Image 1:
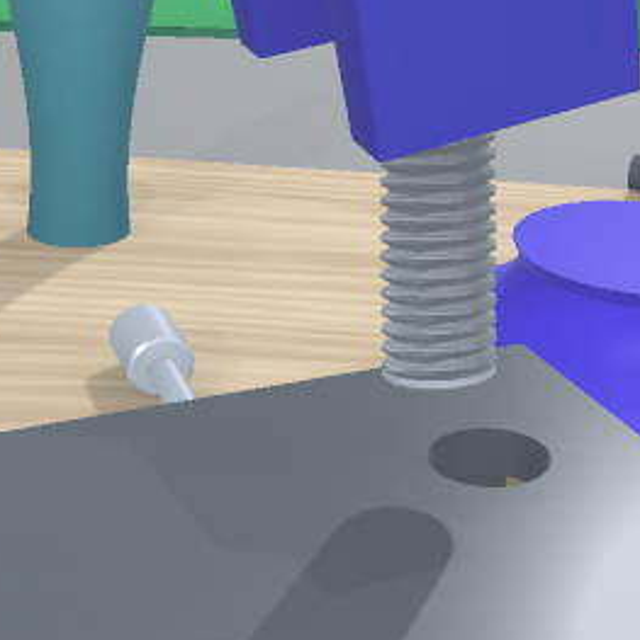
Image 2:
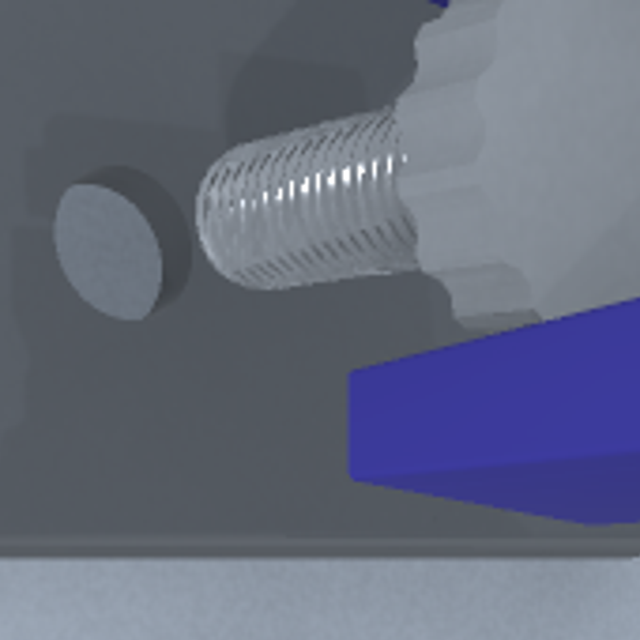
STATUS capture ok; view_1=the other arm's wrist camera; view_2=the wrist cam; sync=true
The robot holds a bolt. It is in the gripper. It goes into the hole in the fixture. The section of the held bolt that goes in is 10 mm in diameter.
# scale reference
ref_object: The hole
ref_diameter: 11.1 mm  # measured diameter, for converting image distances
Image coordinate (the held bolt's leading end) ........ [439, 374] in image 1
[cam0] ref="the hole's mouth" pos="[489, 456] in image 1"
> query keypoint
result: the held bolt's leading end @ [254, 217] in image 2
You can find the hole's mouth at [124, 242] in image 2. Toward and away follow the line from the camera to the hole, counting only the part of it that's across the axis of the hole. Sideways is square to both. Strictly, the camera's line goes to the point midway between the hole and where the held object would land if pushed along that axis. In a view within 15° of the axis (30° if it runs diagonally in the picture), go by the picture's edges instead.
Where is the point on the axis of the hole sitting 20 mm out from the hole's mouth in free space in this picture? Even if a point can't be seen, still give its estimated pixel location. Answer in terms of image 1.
[508, 250]
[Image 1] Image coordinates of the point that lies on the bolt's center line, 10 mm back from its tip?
[439, 262]
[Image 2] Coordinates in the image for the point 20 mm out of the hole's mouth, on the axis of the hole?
[266, 159]
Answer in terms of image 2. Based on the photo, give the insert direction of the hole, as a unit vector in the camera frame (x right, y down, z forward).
[-0.48, 0.02, 0.88]
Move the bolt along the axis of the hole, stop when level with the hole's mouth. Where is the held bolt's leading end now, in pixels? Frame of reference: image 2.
[191, 251]
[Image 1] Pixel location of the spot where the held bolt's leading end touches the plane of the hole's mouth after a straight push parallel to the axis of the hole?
[432, 467]
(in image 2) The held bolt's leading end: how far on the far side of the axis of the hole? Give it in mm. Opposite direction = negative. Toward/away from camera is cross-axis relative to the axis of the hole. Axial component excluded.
4.7
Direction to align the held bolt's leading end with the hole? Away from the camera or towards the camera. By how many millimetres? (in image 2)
4.7 mm towards
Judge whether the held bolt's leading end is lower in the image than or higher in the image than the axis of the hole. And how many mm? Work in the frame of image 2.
2.9 mm lower
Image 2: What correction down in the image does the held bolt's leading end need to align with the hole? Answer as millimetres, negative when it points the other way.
-2.9
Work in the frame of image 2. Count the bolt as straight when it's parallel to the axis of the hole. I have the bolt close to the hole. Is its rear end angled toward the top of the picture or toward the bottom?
Bottom
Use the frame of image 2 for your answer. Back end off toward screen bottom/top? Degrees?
Toward screen bottom, 9°
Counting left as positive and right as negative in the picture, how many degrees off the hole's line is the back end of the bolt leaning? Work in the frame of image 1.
5°
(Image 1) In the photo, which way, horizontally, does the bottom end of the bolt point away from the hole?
Right
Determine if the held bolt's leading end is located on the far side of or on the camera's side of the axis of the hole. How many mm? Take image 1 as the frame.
2.5 mm to the camera's side
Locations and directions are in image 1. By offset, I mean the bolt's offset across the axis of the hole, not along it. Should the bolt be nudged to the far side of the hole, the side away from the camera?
Yes
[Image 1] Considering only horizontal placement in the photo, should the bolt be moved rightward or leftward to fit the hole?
It should be moved rightward.
